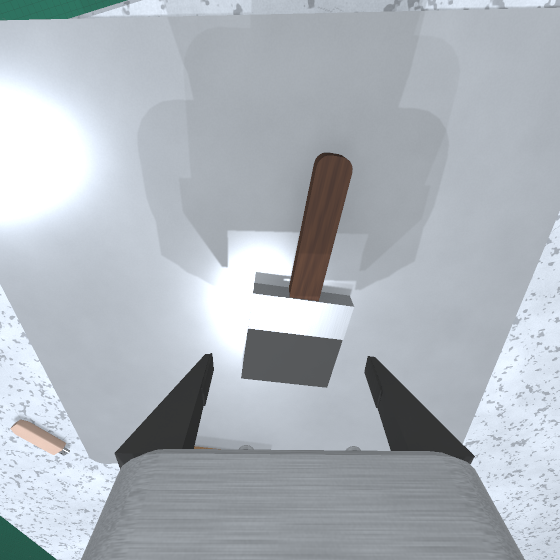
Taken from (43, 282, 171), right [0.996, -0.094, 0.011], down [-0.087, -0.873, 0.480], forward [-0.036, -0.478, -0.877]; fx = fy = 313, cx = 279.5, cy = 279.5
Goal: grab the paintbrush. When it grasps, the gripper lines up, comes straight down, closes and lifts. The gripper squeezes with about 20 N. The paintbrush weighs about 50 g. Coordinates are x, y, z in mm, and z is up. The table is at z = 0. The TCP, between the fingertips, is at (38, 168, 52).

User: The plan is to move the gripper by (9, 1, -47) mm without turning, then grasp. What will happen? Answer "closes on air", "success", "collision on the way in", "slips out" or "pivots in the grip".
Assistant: success

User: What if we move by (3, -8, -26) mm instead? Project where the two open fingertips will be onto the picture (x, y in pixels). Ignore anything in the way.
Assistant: (228, 340) and (358, 342)

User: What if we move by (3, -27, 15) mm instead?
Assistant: (224, 421) and (376, 423)

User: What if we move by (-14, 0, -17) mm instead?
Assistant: (193, 342) and (332, 344)
